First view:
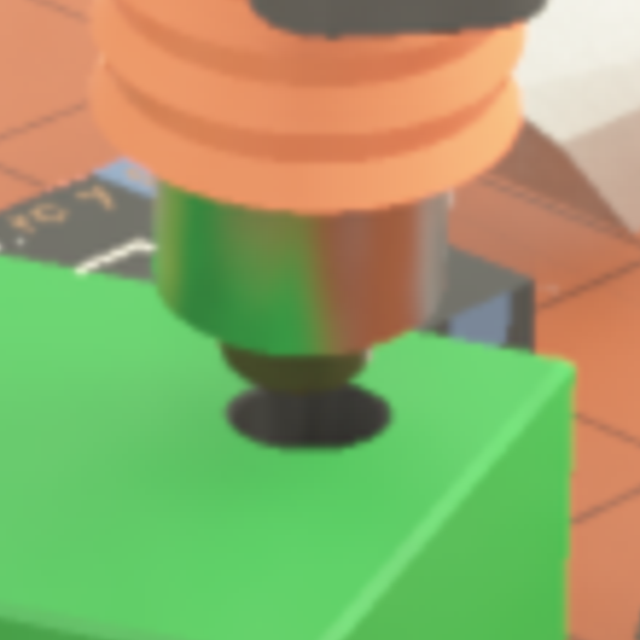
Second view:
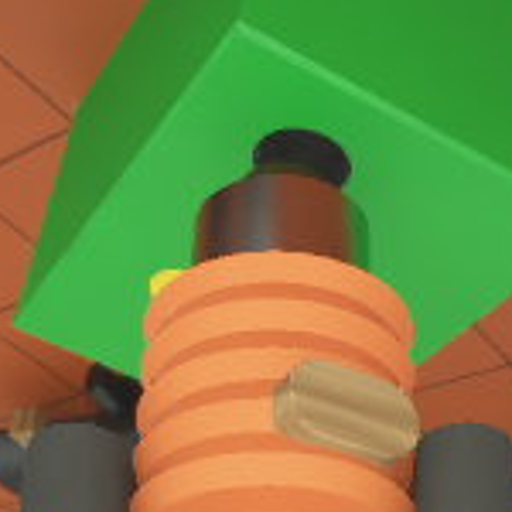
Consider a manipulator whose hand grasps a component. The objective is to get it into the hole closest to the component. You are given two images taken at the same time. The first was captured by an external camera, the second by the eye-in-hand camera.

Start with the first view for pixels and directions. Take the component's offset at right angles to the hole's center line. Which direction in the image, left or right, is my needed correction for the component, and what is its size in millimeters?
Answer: Right, 1 mm
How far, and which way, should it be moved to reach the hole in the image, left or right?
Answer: 1 mm right
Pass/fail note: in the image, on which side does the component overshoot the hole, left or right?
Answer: Left
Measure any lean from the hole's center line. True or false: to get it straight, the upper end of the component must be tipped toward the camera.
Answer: False
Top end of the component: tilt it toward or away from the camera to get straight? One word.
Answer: away
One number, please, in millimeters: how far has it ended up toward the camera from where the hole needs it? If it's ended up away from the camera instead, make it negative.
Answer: -1 mm
